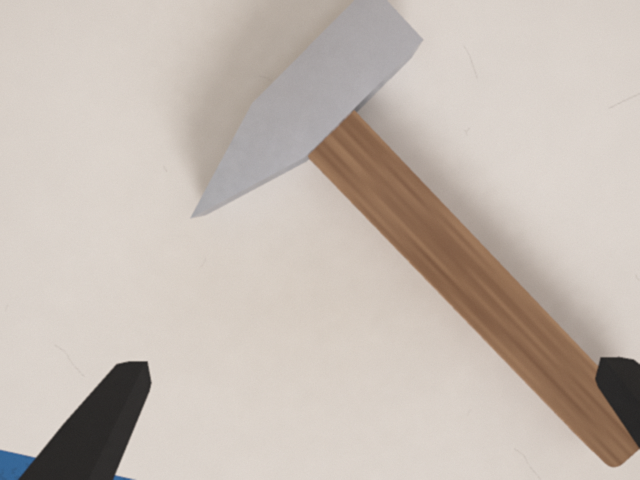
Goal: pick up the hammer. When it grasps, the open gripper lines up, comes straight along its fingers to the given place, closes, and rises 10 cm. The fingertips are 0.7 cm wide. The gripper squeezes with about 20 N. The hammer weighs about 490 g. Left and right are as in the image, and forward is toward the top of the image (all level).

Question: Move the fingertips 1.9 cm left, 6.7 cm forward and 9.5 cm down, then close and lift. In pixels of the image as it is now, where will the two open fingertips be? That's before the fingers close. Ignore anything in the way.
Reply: (175, 110) and (424, 107)

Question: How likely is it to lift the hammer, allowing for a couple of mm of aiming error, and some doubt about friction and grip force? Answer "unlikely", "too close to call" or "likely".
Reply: too close to call
